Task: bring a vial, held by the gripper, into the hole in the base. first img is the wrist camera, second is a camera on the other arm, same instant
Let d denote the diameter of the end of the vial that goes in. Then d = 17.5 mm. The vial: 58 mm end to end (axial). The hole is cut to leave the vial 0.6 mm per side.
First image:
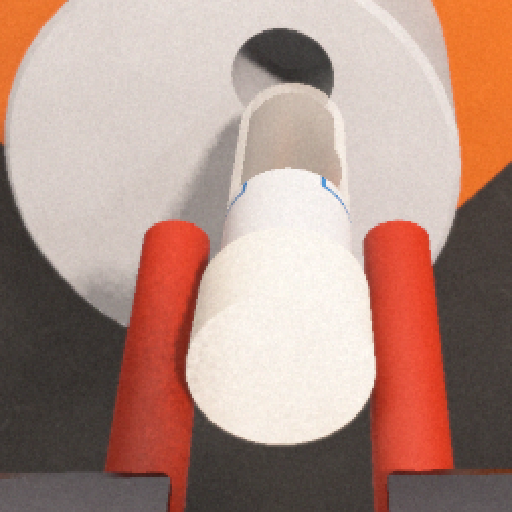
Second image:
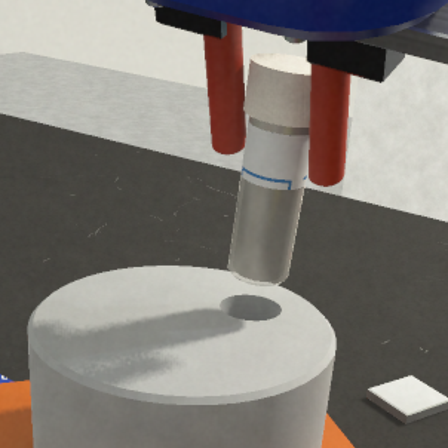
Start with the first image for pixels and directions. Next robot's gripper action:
Tilt the vial's back end 4.8° left, pivoting on its tip. Move the vial 3.9 mm left and 2.9 mm closer to the camera. Then guide it straight in.
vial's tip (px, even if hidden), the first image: (292, 128)
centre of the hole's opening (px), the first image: (282, 77)
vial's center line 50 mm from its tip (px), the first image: (283, 323)
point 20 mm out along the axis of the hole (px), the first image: (268, 126)
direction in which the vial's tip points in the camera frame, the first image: [-0.03, -0.39, 0.92]
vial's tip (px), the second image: (257, 273)
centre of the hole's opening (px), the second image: (250, 307)
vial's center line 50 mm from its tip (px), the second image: (286, 96)
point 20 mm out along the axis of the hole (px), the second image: (256, 244)
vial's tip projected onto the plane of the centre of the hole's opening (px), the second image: (253, 314)
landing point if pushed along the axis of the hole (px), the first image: (299, 96)

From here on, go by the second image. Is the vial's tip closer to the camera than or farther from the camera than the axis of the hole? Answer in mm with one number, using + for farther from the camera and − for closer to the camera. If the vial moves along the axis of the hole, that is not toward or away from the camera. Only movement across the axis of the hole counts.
-4.7

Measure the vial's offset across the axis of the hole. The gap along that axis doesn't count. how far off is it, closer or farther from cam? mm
closer, 4.7 mm
